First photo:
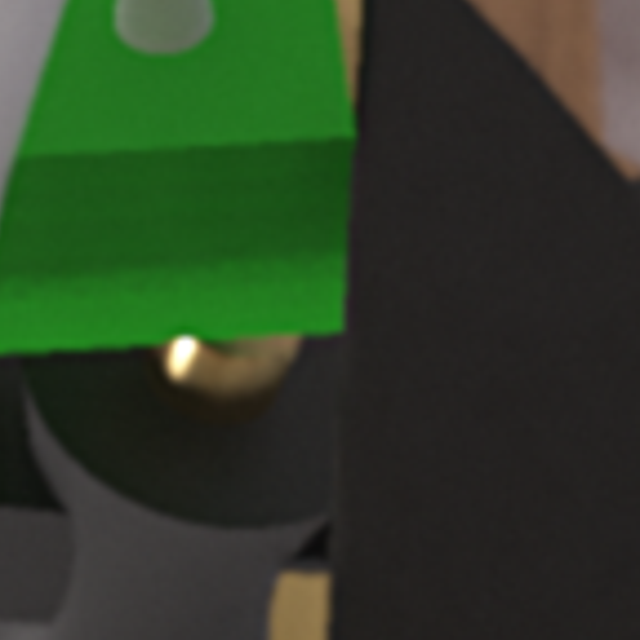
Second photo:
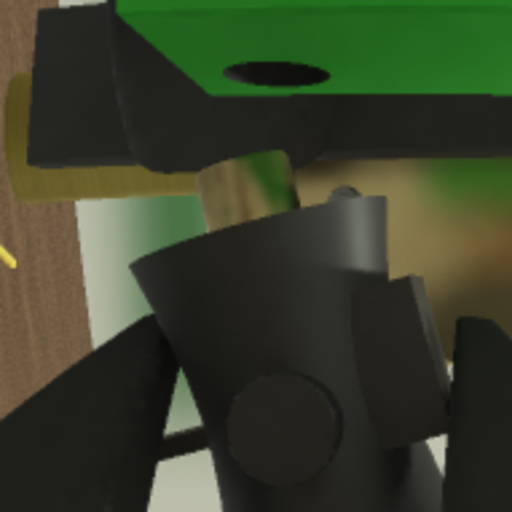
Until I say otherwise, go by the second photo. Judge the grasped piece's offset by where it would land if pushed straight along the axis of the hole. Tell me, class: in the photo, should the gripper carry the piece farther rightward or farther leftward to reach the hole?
It should carry it farther rightward.
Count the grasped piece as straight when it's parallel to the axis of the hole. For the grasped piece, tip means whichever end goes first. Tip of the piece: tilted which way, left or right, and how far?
16° to the left
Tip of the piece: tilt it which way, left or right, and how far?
16° to the right
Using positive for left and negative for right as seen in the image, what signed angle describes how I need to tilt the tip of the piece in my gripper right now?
-16°
